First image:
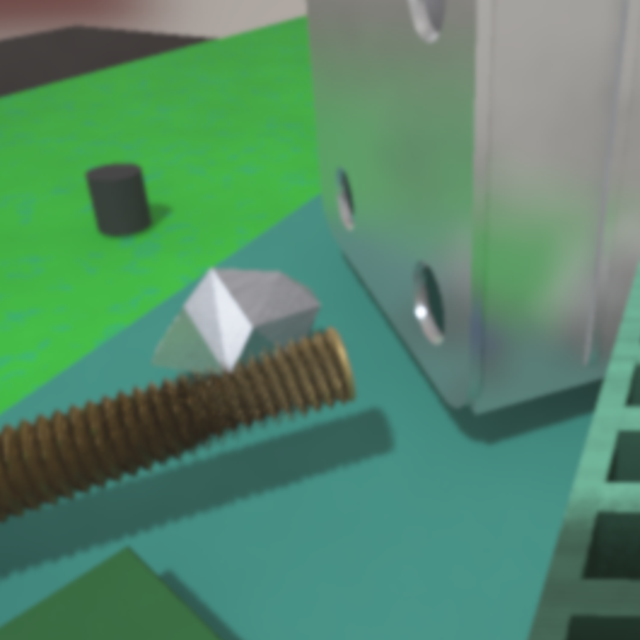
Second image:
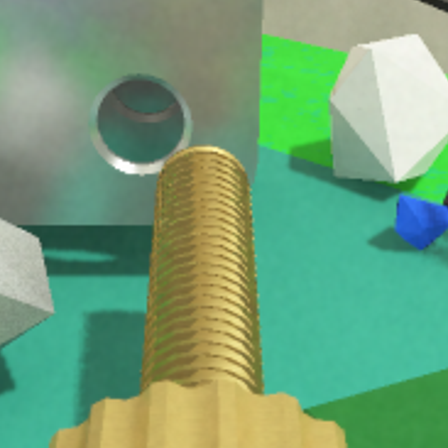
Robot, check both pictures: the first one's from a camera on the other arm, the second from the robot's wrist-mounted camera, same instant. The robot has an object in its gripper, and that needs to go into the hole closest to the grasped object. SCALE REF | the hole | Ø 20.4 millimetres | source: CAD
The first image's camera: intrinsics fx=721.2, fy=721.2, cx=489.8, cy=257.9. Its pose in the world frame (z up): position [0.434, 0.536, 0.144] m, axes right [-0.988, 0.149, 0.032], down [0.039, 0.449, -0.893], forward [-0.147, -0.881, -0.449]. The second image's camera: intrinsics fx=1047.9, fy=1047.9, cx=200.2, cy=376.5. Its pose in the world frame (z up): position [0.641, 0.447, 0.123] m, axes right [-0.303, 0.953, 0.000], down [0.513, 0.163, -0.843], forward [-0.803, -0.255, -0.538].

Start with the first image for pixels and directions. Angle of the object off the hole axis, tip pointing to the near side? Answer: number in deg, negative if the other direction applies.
3.4
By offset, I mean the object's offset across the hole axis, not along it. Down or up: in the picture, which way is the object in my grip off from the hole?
down
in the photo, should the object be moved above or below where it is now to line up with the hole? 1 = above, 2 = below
1
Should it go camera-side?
No.
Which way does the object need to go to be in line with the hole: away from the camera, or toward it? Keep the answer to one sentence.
It needs to go away from the camera.
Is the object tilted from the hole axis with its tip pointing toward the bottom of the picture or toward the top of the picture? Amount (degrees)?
4.7 deg up
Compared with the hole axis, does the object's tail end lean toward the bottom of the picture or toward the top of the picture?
Down
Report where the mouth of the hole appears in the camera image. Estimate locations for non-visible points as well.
(428, 302)
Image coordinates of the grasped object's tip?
(344, 363)
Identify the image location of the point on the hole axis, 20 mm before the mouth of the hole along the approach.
(358, 317)
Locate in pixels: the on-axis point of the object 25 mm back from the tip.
(241, 396)
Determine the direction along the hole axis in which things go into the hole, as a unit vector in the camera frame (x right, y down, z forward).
[0.90, -0.17, 0.41]
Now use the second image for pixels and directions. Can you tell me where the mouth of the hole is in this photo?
(140, 125)
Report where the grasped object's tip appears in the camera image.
(202, 186)
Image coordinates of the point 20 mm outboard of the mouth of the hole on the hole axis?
(135, 156)
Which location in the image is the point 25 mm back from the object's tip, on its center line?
(202, 249)
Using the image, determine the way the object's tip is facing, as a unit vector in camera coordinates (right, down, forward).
[0.00, -0.62, 0.78]
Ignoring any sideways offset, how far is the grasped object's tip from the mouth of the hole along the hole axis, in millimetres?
28.1 mm
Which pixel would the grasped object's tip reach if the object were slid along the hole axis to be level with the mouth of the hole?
(202, 139)
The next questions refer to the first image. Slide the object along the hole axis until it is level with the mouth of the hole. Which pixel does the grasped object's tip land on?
(448, 338)
